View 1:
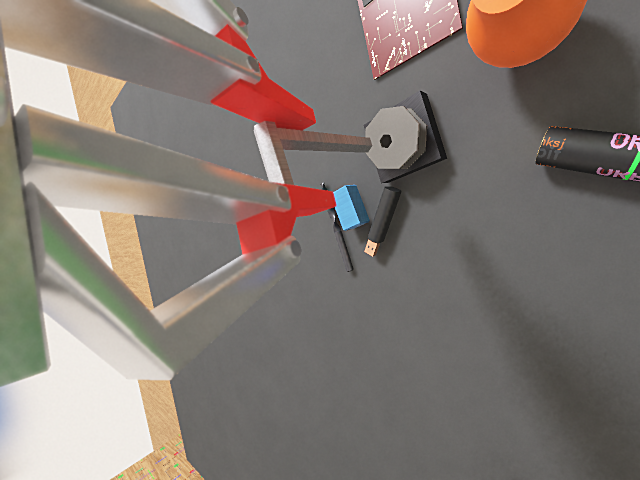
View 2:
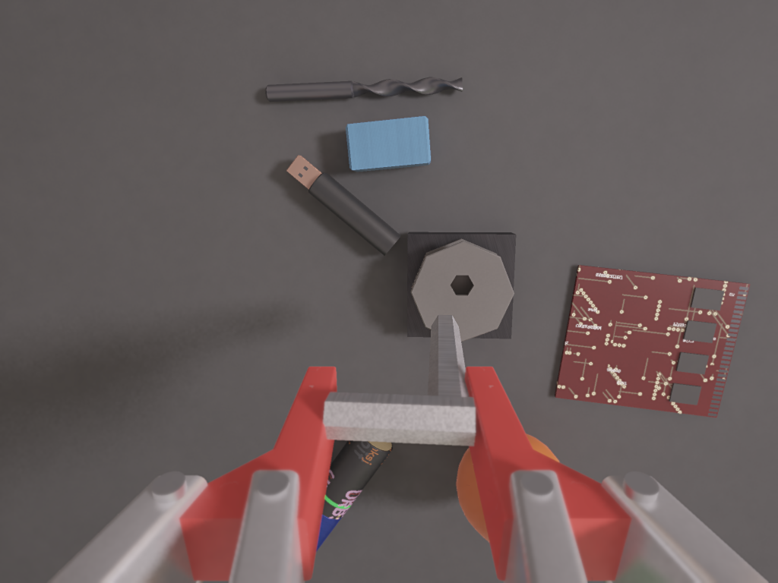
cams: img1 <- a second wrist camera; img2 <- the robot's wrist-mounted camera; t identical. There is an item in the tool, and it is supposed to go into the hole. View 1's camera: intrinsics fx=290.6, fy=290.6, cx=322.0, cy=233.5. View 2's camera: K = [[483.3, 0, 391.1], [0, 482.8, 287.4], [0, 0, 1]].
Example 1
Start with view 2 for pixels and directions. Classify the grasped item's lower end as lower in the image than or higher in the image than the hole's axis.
lower

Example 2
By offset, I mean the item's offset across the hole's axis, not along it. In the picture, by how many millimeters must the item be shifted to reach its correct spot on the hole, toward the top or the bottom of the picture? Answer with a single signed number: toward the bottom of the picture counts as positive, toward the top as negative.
-7 mm

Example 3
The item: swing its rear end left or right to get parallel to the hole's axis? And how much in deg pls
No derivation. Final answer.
right, 1°

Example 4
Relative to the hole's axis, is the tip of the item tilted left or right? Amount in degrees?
right, 1°

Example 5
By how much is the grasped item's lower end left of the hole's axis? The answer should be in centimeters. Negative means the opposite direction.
0.8

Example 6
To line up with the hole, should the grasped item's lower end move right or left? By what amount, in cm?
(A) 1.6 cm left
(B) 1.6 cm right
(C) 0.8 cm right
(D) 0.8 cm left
C
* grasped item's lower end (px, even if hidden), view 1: (366, 144)
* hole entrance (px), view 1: (385, 141)
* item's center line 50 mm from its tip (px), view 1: (297, 140)
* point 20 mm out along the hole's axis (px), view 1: (368, 138)
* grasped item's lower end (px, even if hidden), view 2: (444, 325)
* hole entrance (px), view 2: (462, 285)
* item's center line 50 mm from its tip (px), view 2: (448, 388)
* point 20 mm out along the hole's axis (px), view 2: (466, 295)
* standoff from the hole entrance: 3.6 cm
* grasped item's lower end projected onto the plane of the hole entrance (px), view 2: (441, 301)
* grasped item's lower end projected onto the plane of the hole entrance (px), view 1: (398, 148)
